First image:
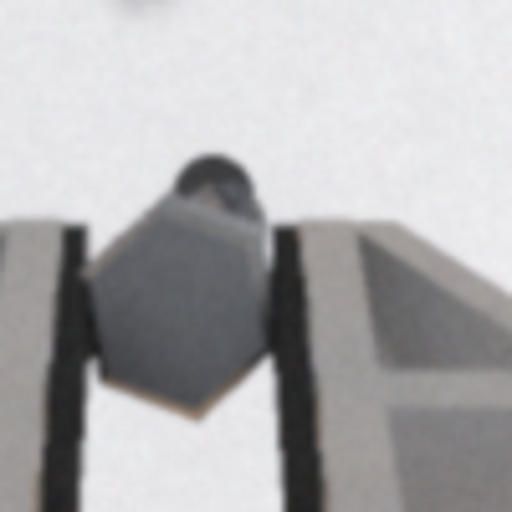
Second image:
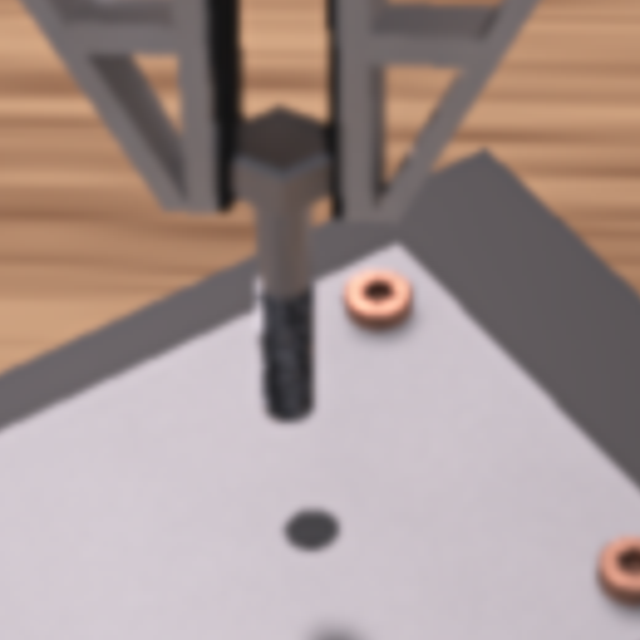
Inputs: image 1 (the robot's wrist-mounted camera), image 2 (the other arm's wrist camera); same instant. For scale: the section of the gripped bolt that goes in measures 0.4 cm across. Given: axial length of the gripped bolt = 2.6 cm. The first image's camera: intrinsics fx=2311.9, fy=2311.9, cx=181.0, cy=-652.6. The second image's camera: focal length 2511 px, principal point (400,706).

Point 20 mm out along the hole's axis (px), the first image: (205,262)
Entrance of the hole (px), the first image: (213,198)

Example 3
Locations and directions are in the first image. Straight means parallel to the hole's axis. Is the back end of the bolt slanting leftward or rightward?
It slants leftward.
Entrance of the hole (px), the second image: (312,529)
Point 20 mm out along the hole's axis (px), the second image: (295,344)
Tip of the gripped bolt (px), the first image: (225,227)

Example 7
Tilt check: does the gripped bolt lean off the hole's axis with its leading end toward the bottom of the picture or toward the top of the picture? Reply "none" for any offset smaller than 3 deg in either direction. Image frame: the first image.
none
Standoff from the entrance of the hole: 14.3 mm
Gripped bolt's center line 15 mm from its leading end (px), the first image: (200,271)
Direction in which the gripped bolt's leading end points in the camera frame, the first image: [0.08, 0.26, 0.96]
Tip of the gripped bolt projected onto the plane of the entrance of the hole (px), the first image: (228,185)
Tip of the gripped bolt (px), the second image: (288,405)
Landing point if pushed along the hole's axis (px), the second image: (301,534)

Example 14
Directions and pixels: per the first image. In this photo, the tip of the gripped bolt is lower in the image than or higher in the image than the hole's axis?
Higher

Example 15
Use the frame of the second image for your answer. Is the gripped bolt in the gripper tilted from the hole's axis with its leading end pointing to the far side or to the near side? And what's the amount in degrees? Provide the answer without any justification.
2 deg to the far side

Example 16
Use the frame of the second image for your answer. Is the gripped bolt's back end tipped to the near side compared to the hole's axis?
Yes

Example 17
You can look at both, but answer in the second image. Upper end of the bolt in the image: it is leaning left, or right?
right

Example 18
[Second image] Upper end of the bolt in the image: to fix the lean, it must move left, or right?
left

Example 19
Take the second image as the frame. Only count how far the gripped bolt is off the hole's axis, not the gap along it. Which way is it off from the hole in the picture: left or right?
Left

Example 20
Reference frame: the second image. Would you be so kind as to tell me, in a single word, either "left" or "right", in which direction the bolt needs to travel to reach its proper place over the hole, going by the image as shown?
right
